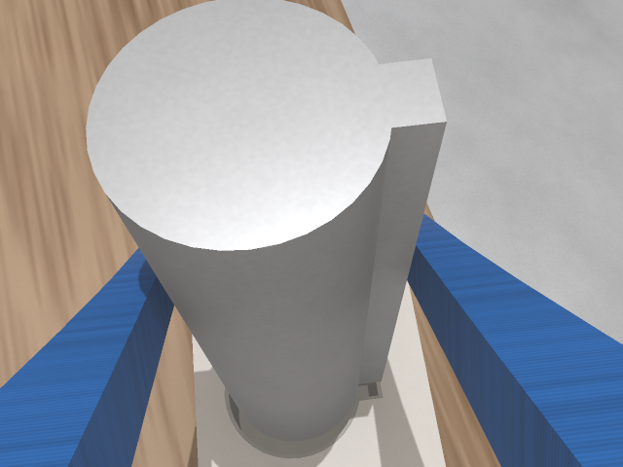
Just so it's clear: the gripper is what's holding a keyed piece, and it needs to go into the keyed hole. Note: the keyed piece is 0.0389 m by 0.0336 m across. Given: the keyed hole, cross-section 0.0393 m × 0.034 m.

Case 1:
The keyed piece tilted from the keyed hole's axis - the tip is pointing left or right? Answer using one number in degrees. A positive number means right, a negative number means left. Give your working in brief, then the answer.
Tip at [294, 375]
50 mm back along its center line: [281, 311]
If it were straight, that would be at [286, 307]
The difference has a component of 4.5 px left
At about 5.09 px/mm, that's 4.5 / 5.09 = 0.9 mm
Its rear end leans asin(0.9 / 50) = 1° that way, so its tip points right
=> +1
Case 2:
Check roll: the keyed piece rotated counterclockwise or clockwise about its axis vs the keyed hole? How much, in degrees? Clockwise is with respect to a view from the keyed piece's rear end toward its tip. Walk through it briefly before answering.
Across its tip, its midline runs from [220, 384] to [368, 366]
Matched to the keyed hole, that would run from [221, 384] to [368, 365]
So it's rolled about 1° clockwise
=> clockwise, 1°
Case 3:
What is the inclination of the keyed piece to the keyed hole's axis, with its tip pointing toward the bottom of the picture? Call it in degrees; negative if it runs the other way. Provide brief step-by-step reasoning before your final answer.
Tip at [294, 375]
50 mm back along its center line: [281, 311]
If it were straight, that would be at [286, 307]
The difference has a component of 3.8 px toward the bottom of the picture
At about 4.8 px/mm, that's 3.8 / 4.8 = 0.8 mm
Its rear end leans asin(0.8 / 50) = 1° that way, so its tip points toward the top of the picture
=> -1
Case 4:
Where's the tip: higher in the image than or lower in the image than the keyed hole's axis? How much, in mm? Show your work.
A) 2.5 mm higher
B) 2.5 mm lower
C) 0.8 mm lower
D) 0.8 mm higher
Tip at [294, 375], keyed hole at [292, 387]
Gap along the axis ≈ 3.6 mm
Pushed straight in, it lands at [295, 378]
Its miss has a component of 9.2 px toward the top of the picture
Scale that way ≈ 3.73 px/mm
Offset = 9.2 / 3.73 = 2.5 mm
=> A
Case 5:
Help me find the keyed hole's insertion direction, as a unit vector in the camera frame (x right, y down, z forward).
[0.01, 0.45, 0.89]
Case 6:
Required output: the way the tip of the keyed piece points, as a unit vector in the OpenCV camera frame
[0.03, 0.44, 0.90]
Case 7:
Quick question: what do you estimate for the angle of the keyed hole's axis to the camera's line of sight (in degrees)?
14°
